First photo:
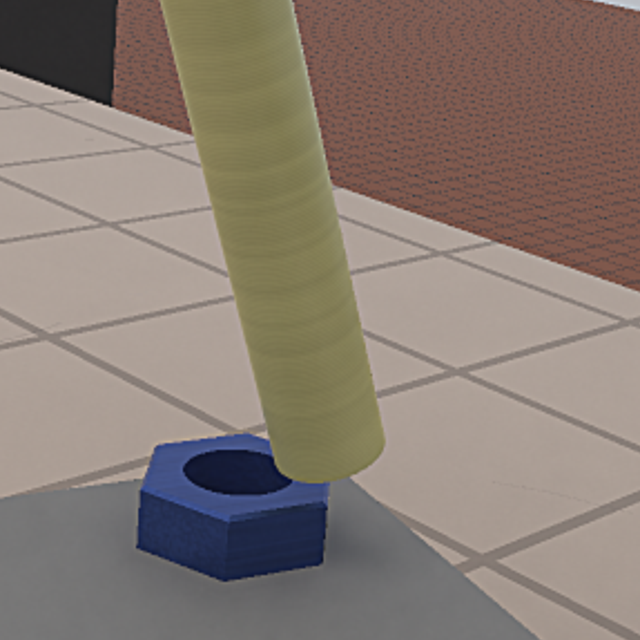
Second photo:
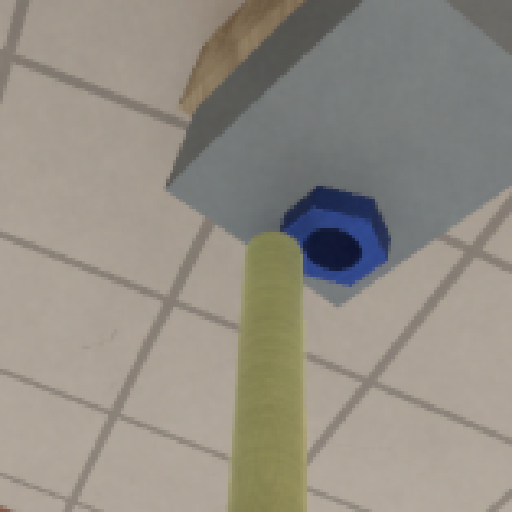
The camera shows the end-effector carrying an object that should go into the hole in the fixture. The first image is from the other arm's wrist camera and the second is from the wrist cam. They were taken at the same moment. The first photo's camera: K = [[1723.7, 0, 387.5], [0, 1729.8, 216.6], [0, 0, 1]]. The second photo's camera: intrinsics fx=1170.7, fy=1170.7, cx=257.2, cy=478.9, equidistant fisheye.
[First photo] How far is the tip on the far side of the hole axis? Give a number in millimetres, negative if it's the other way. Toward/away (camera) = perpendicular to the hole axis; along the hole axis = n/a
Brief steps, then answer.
The first photo: tip at (330, 448), hole at (238, 472)
The second photo: tip at (273, 257), hole at (332, 249)
Let g be the gap along the axis, d the offset away from the first photo's camera, and s the offset to the right in the first photo
s ≈ 8.0 mm
In the first photo it looks 2.5 mm out along the axis: 0.91 g + 0.41 d - 0.01 s = 2.5
In the second photo it looks -9.5 mm across the axis (right is positive): 0.52 d - 0.86 s = -9.5
Solving: g = 5.1 mm, d = -5.0 mm
Final answer: -5.0

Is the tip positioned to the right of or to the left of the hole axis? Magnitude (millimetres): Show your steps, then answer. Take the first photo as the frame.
Tip at (330, 448), hole at (238, 472)
Gap along the axis ≈ 5.2 mm
Pushed straight in, it lands at (325, 502)
Its miss has a component of 88.5 px to the right
Scale that way ≈ 11.08 px/mm
Offset = 88.5 / 11.08 = 8.0 mm
Final answer: 8.0 mm right

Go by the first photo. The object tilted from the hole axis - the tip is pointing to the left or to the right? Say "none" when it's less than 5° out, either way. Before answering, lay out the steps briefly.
Tip at (330, 448)
30 mm back along its center line: (259, 142)
If it were straight, that would be at (360, 116)
The difference has a component of 98.6 px to the left
At about 12.21 px/mm, that's 98.6 / 12.21 = 8.1 mm
Its rear end leans asin(8.1 / 30) = 16° that way, so its tip points to the right
Final answer: right

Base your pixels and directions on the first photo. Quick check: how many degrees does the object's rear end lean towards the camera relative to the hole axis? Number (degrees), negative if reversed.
11
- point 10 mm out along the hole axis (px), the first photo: (246, 369)
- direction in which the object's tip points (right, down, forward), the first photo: [0.17, 0.88, 0.45]
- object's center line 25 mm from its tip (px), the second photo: (271, 335)
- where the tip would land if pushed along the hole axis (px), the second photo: (279, 236)
